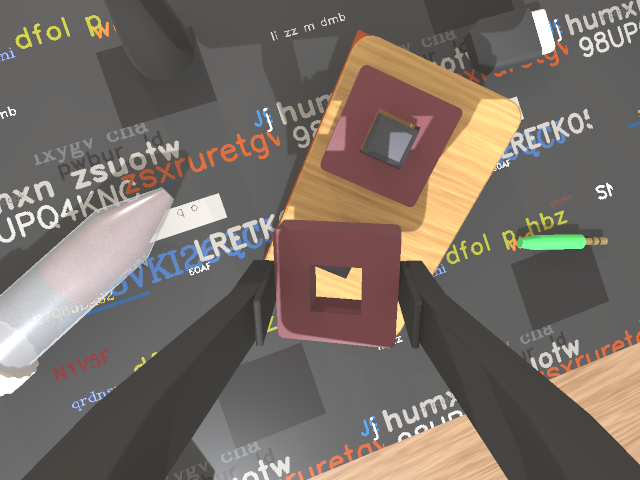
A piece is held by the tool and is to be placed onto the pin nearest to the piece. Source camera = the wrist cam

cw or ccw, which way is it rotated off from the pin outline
ccw
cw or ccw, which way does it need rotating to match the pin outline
cw
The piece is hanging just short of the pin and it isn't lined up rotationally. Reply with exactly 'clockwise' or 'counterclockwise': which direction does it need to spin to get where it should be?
clockwise
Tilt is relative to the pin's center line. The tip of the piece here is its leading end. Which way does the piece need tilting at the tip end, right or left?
Left
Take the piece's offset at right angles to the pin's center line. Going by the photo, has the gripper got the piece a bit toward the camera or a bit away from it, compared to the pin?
A bit toward the camera, 0.7 mm.
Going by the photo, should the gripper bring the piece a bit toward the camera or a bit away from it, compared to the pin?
A bit away from the camera, 0.7 mm.
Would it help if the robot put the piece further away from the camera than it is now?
Yes
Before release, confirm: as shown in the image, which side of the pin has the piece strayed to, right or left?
Right
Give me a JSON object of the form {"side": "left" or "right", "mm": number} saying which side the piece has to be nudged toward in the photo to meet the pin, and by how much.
{"side": "left", "mm": 1.0}
